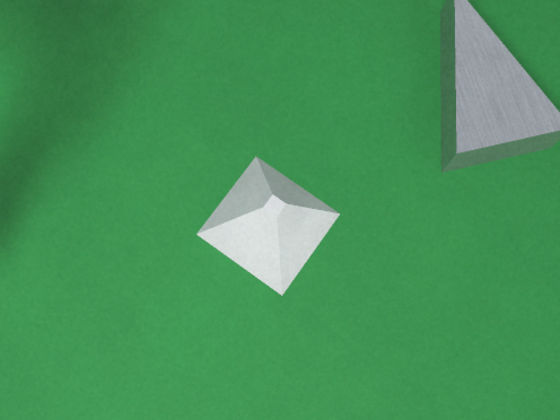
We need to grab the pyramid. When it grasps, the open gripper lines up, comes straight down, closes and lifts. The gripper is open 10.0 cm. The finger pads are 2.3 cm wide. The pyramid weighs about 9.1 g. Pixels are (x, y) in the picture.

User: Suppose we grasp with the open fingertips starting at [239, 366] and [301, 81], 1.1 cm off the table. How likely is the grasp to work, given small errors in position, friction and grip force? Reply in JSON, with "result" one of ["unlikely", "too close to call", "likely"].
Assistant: {"result": "unlikely"}
